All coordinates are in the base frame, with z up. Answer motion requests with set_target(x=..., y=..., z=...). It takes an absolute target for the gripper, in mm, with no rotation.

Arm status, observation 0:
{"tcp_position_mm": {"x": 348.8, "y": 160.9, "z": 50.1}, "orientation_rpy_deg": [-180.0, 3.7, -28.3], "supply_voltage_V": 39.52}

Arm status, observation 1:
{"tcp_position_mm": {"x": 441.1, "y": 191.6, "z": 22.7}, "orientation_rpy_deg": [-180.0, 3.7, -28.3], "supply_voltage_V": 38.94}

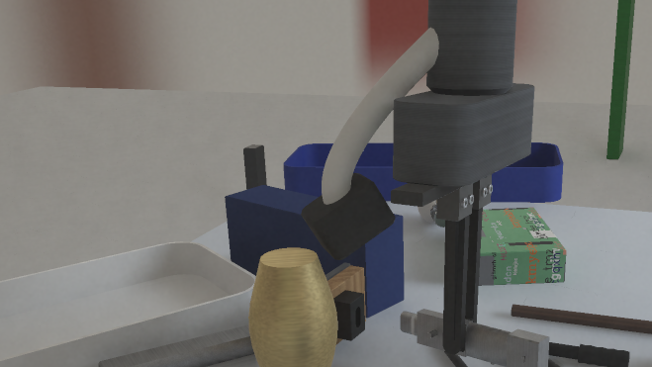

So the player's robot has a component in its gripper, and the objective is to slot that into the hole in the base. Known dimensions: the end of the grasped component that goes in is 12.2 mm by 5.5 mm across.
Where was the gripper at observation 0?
{"x": 348.8, "y": 160.9, "z": 50.1}
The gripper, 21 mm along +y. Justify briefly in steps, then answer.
Now at {"x": 441.1, "y": 191.6, "z": 22.7}
Move by {"x": 0.0, "y": 21.0, "z": 0.0}
x: 441.1 + 0.0 = 441.1
y: 191.6 + 21.0 = 212.6
z: 22.7 + 0.0 = 22.7
So: set_target(x=441.1, y=212.6, z=22.7)
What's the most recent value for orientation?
[-180.0, 3.7, -28.3]
